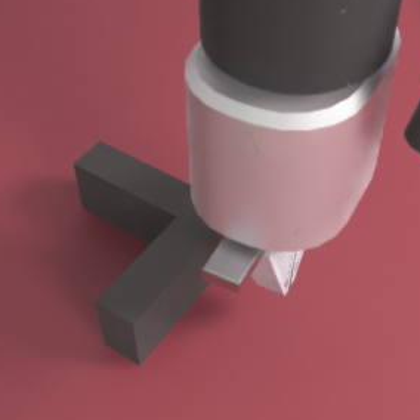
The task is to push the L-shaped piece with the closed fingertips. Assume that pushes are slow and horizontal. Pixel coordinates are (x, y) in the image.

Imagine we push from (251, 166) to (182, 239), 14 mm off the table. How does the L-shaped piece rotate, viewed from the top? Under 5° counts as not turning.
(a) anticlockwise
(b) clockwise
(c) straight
b
